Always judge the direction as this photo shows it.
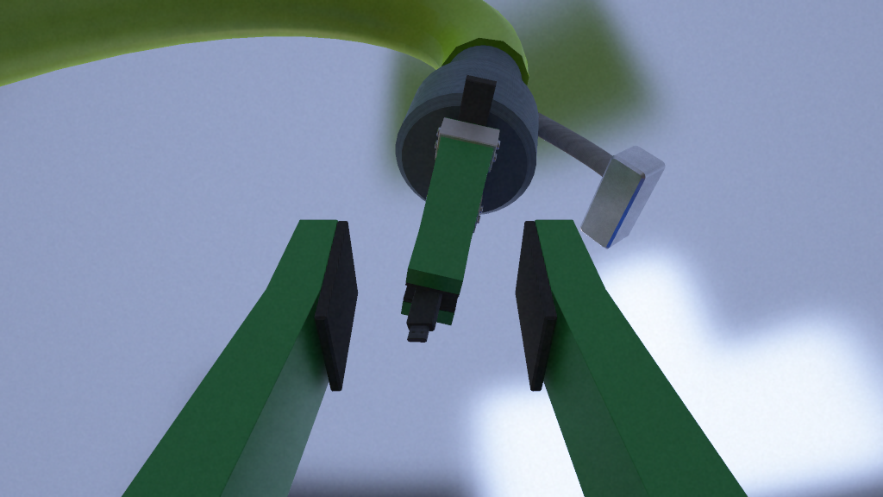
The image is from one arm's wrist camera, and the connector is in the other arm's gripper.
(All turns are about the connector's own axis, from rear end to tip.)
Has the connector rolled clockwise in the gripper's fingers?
no
